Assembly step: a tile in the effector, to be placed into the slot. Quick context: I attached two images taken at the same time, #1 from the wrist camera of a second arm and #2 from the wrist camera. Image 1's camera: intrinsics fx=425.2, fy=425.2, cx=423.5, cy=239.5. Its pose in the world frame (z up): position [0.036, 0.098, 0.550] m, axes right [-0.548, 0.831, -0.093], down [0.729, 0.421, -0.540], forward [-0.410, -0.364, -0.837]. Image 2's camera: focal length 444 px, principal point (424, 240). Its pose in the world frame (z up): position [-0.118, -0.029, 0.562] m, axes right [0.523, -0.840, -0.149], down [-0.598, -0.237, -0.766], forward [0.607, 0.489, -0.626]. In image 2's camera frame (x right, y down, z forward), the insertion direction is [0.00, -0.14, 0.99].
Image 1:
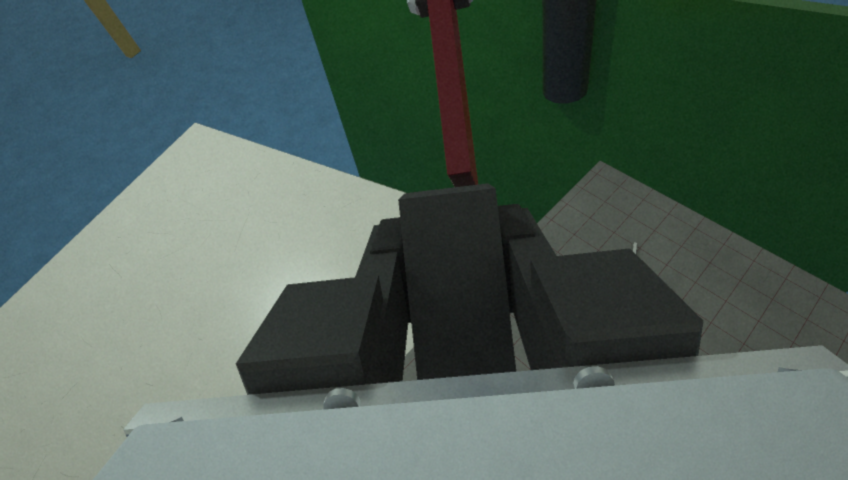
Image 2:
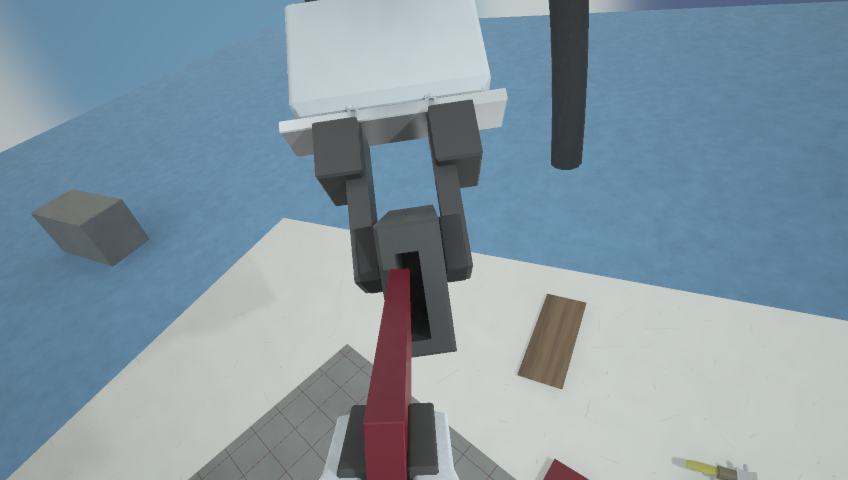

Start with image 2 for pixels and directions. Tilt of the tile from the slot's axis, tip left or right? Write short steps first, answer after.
Tip at (401, 310)
50 mm back along its center line: (395, 386)
If it were straight, that would be at (391, 369)
The difference has a component of 5.9 px right
At about 3.94 px/mm, that's 5.9 / 3.94 = 1.5 mm
Its back end leans asin(1.5 / 50) = 2° that way, so its tip points left
=> Left
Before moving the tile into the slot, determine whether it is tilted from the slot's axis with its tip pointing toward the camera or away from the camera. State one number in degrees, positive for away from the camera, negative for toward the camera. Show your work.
Tip at (401, 310)
50 mm back along its center line: (395, 386)
If it were straight, that would be at (391, 369)
The difference has a component of 17.1 px away from the camera
At about 3.74 px/mm, that's 17.1 / 3.74 = 4.6 mm
Its back end leans asin(4.6 / 50) = 5° that way, so its tip points toward the camera
=> -5
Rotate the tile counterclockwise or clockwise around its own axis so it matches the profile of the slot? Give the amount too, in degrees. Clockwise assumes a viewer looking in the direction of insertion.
Counterclockwise, 7°
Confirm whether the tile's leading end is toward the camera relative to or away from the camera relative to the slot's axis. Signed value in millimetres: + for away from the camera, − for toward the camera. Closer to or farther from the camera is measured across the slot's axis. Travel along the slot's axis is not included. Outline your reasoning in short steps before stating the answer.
Image 2: tip at (401, 310), slot at (413, 297)
Image 1: tip at (465, 186), slot at (451, 200)
Let g be the gap along the axis, d the offset away from image 2's camera, and s the offset to the right in image 2
s ≈ -3.8 mm
In image 2 it looks 5.3 mm out along the axis: 0.26 g + 0.96 d + 0.04 s = 5.3
In image 1 it looks 4.0 mm out along the axis: 0.99 g - 0.12 d - 0.03 s = 4.0
Solving: g = 4.5 mm, d = 4.5 mm
=> 4.5
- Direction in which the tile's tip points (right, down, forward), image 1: [0.10, 0.99, -0.13]
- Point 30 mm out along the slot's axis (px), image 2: (411, 322)
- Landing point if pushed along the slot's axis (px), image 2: (401, 307)
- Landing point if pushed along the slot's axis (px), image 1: (466, 200)
